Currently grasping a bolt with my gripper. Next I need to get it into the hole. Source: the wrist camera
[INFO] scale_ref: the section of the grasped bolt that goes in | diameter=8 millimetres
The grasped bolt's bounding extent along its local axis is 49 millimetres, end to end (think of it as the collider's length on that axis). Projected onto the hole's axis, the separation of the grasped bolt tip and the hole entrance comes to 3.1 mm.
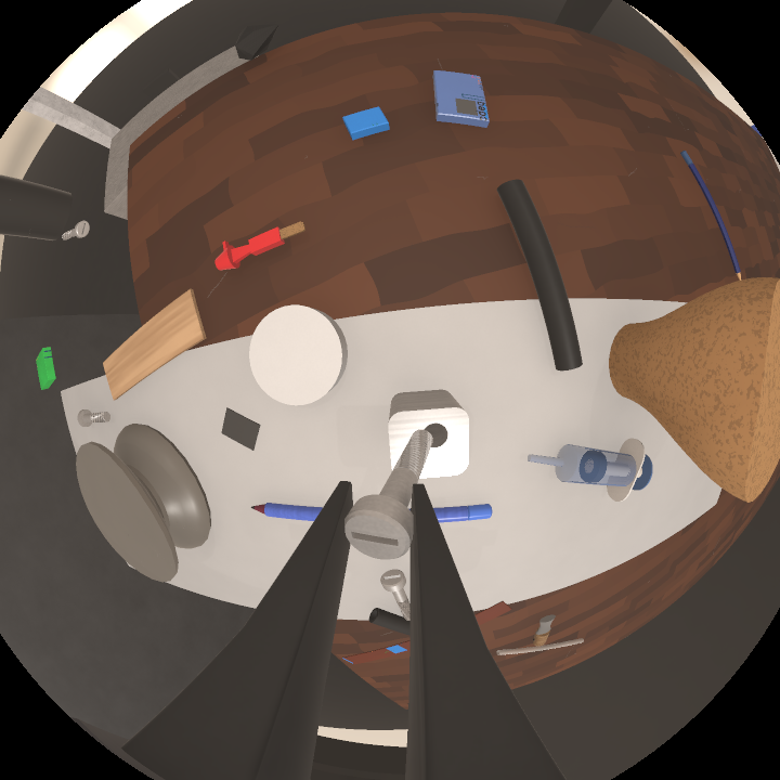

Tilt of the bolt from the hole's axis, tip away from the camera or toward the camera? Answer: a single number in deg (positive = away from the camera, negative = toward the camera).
-1

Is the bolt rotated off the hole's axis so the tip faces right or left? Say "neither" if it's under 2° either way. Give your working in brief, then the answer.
Tip at (422, 438)
30 mm back along its center line: (399, 488)
If it were straight, that would be at (430, 480)
The difference has a component of 33.0 px left
At about 3.86 px/mm, that's 33.0 / 3.86 = 8.5 mm
Its tail end leans asin(8.5 / 30) = 16° that way, so its tip points right
Final answer: Right

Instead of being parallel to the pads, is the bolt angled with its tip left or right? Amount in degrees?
15° right

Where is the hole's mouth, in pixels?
(435, 435)

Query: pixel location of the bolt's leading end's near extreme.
(419, 429)

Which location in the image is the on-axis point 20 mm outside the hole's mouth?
(442, 458)

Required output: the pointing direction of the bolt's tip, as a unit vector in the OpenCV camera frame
[0.32, -0.27, 0.91]

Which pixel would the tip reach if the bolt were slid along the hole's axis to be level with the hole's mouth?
(421, 435)

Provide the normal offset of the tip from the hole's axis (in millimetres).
4.9

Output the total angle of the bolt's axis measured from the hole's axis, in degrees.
17
